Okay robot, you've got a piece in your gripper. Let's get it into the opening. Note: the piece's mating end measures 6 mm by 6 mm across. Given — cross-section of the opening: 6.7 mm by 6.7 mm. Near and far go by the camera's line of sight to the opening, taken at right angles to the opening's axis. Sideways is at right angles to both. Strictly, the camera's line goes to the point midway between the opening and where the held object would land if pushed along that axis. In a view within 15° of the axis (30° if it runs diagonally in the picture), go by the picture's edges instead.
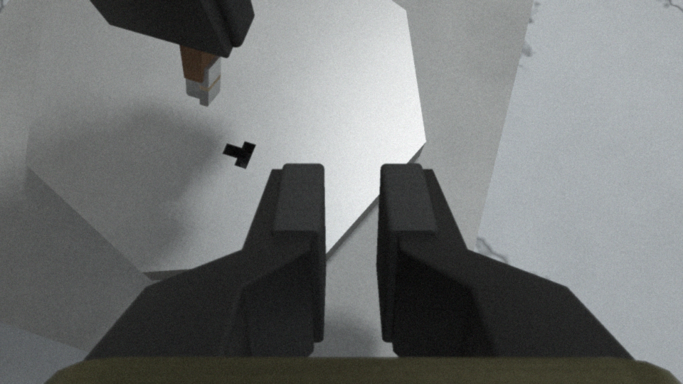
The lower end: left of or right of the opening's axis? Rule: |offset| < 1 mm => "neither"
left

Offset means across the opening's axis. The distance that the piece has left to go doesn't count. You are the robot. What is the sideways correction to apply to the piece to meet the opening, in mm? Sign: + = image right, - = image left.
+4 mm

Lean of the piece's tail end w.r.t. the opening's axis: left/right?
right

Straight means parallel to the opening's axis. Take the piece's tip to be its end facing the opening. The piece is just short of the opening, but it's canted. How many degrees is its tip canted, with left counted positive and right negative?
+15°

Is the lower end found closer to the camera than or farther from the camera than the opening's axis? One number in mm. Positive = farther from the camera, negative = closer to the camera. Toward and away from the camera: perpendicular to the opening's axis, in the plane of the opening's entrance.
3

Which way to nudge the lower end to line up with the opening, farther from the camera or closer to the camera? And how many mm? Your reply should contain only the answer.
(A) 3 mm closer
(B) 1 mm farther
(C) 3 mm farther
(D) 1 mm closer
A

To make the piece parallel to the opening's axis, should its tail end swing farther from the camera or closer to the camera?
closer

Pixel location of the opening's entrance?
x=237, y=152

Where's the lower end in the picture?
x=201, y=96

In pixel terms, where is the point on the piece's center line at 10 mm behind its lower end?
x=201, y=55

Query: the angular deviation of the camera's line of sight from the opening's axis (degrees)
26°

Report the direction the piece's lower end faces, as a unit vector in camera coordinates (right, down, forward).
[-0.17, 0.71, 0.68]

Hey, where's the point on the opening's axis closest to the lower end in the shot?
x=223, y=104

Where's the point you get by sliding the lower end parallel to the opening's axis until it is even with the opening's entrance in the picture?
x=219, y=145

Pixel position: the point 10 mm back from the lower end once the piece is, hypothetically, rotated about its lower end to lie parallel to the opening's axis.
x=191, y=70
